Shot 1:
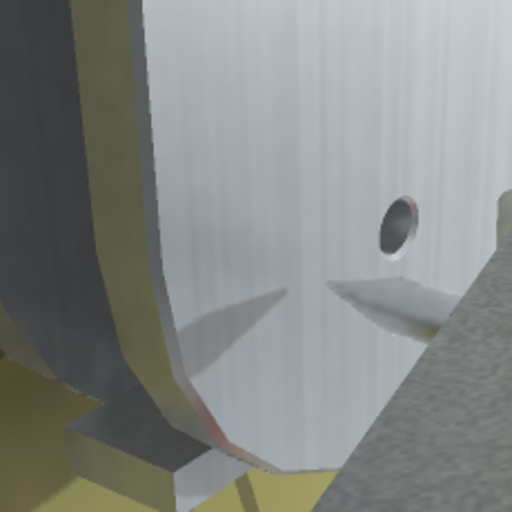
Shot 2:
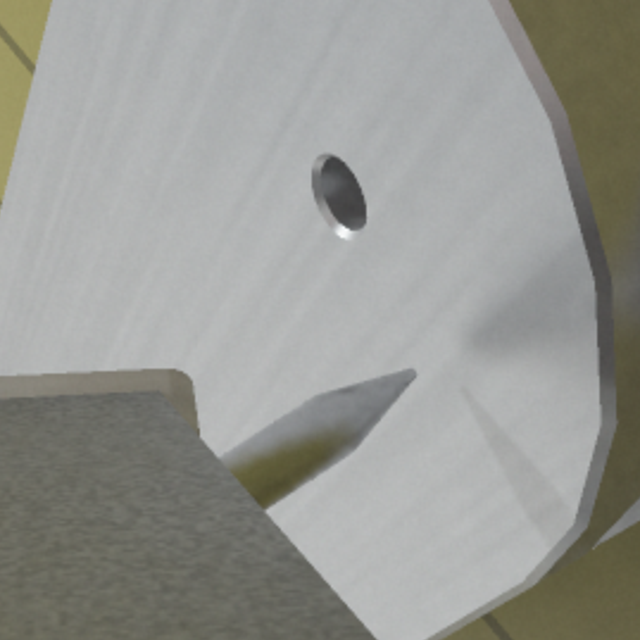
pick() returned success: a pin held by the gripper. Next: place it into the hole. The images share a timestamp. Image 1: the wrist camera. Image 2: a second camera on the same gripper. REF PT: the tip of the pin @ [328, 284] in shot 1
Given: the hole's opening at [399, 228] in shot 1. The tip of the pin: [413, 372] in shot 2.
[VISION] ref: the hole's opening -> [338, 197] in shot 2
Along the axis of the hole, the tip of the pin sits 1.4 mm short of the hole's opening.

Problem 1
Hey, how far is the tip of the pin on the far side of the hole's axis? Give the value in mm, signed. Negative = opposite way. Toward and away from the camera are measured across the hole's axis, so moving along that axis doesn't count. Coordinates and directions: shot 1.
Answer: -7

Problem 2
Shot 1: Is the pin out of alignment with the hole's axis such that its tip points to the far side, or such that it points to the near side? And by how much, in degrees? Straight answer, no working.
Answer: far side, 5 degrees

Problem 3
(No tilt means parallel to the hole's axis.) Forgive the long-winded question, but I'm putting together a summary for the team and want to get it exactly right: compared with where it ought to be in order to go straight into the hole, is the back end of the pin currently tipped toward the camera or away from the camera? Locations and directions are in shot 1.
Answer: Toward

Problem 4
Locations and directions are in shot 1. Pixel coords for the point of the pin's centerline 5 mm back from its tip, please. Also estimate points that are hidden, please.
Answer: [407, 308]

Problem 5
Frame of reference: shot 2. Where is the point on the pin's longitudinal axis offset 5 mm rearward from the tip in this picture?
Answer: [319, 433]

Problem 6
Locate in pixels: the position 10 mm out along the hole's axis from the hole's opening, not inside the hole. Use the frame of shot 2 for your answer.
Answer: [142, 293]

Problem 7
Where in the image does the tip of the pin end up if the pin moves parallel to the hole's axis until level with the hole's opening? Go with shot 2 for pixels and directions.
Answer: [439, 358]

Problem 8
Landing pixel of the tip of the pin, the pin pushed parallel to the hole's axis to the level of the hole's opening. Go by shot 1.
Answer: [306, 276]

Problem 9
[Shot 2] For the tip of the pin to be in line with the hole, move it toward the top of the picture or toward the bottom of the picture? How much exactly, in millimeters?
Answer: up, 8 mm

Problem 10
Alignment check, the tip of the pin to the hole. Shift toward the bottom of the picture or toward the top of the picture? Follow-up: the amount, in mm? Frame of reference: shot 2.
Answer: up, 8 mm
